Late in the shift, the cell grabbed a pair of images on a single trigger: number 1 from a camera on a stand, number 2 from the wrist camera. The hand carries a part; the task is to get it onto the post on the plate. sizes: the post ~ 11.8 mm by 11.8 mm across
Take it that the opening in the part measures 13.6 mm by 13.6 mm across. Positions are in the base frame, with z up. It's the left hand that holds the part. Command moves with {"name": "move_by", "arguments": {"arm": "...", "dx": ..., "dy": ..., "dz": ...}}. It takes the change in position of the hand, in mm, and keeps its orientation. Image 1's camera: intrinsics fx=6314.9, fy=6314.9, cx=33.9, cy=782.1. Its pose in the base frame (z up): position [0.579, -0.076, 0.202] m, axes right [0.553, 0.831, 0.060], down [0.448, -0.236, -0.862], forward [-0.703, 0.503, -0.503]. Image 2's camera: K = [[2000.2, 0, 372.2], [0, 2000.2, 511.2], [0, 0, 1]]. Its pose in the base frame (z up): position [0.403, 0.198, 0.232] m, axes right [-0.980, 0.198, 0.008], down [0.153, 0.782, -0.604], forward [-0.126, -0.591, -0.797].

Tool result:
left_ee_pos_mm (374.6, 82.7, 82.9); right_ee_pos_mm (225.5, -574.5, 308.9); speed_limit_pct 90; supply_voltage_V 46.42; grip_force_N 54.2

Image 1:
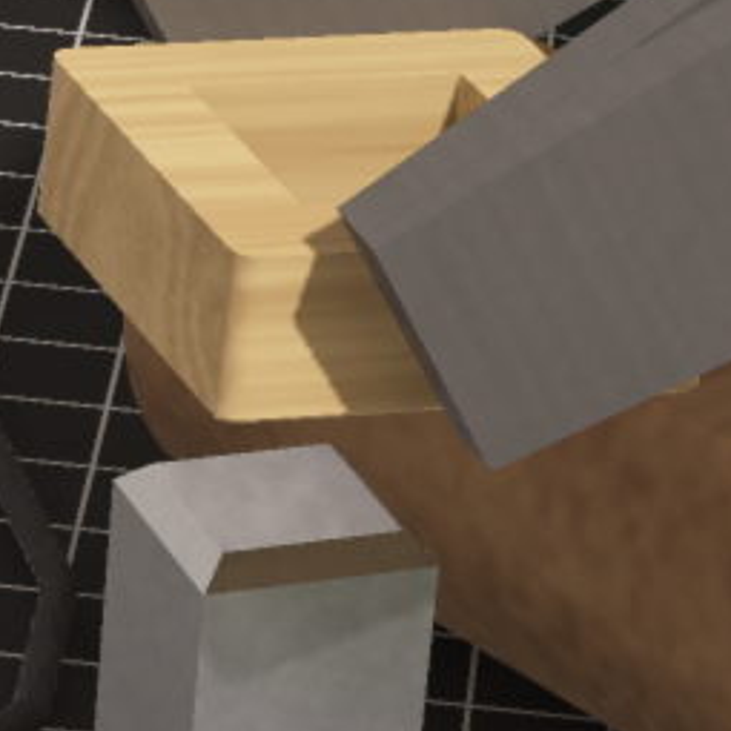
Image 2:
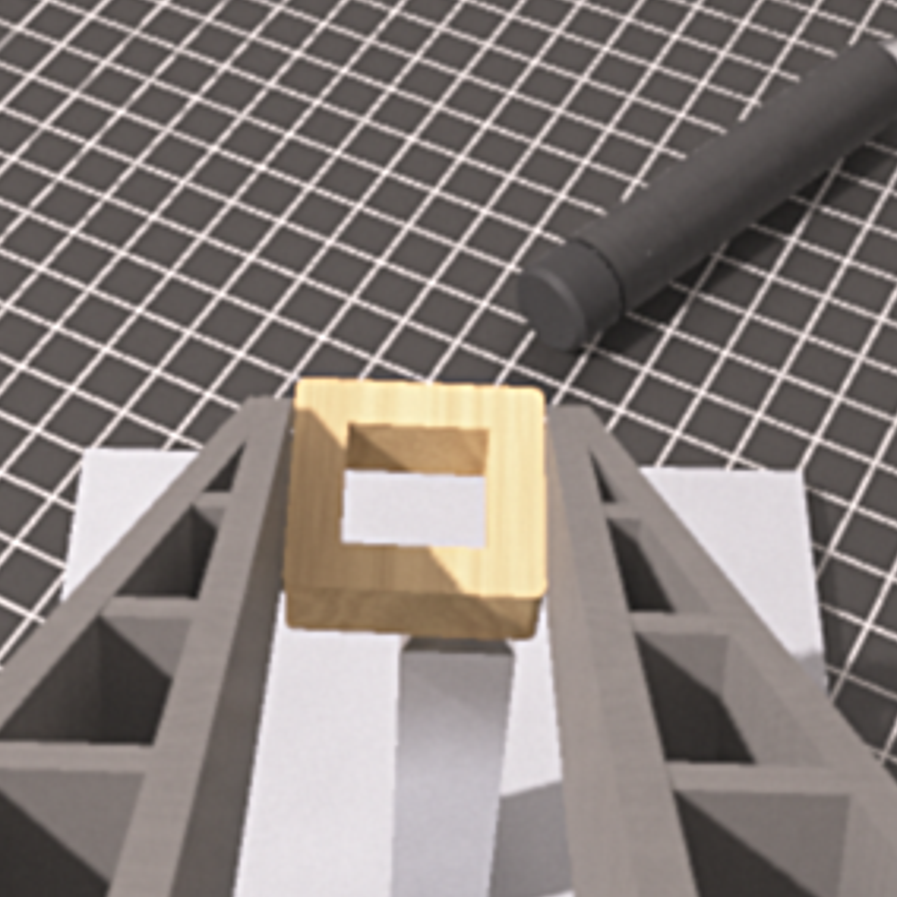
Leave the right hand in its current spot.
{"name": "move_by", "arguments": {"arm": "right", "dx": 0.0, "dy": 0.0, "dz": 0.0}}
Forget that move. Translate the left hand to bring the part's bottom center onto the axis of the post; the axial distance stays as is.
{"name": "move_by", "arguments": {"arm": "left", "dx": -5.0, "dy": 0.0, "dz": 0.0}}
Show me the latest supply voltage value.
46.42 V
